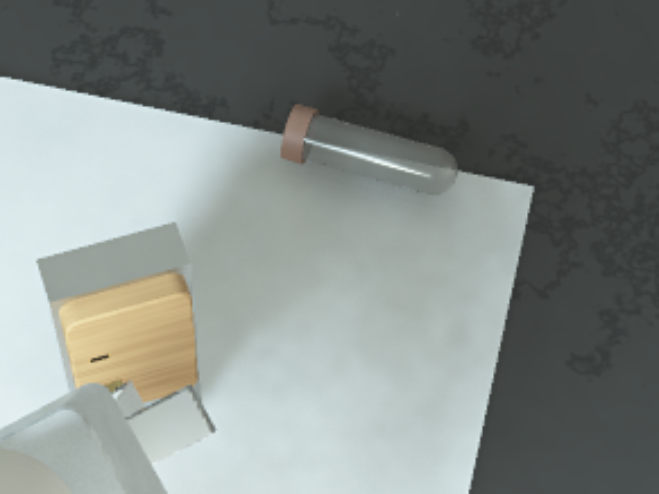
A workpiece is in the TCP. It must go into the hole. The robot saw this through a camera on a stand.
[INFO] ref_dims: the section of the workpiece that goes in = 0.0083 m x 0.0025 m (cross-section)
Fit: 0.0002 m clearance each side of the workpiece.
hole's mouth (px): [100, 358]
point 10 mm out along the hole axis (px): [106, 380]
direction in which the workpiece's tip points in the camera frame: [-0.29, -0.89, 0.34]
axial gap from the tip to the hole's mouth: 1.26 cm
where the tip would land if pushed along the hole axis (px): [103, 355]

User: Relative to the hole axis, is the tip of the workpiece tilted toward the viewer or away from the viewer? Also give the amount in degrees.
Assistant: Unclear from this view: somewhere between 13° toward and 16° away. I'd look again from closer, or from another side.

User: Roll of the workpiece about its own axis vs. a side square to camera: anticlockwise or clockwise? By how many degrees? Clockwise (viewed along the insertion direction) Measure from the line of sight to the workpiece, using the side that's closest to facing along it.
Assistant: Hard to tell from this view: probably between 6° clockwise and 43° anticlockwise. I'd look again from closer, or from another side.

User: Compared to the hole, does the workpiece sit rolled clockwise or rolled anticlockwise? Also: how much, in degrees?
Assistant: Hard to tell from this view: probably between 11° anticlockwise and 60° anticlockwise. A closer look or another angle would help.
